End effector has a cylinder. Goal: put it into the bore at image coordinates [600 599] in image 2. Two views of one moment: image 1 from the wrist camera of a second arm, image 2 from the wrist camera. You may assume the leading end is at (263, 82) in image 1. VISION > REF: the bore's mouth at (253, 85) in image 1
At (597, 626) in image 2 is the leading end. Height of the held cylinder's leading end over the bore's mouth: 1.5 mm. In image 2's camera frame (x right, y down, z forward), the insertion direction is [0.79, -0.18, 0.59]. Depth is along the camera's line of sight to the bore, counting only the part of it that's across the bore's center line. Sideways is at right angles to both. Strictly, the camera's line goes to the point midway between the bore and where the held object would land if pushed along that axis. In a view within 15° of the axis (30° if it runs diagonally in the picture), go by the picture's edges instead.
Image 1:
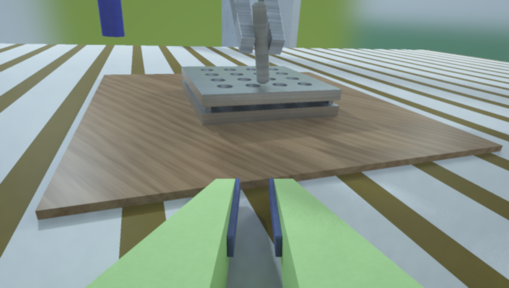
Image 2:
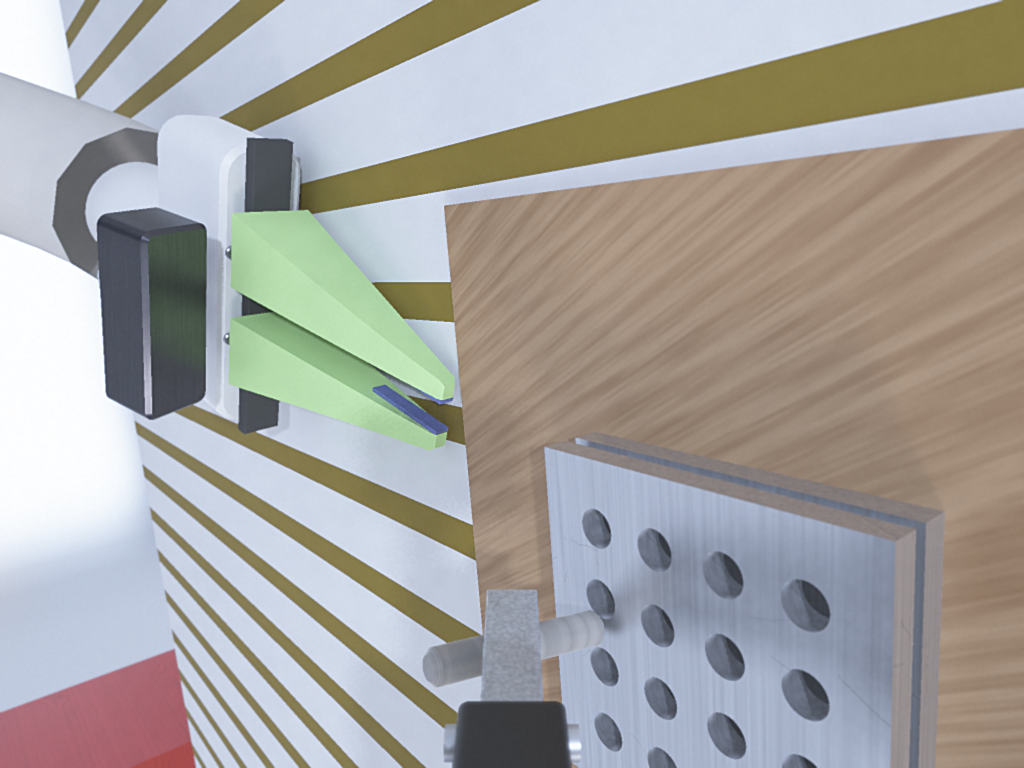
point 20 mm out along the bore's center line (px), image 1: (255, 47)
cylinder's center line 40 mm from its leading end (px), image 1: (259, 4)
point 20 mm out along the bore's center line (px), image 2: (528, 633)
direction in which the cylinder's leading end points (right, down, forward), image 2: [0.84, -0.02, 0.55]
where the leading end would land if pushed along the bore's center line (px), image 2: (602, 624)
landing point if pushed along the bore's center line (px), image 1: (263, 85)

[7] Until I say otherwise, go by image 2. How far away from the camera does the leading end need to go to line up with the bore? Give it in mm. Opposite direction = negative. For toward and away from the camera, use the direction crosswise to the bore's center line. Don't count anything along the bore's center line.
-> -3.4

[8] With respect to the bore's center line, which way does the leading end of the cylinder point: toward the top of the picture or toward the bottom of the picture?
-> down

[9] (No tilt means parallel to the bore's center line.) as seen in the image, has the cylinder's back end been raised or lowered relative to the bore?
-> it's been raised.
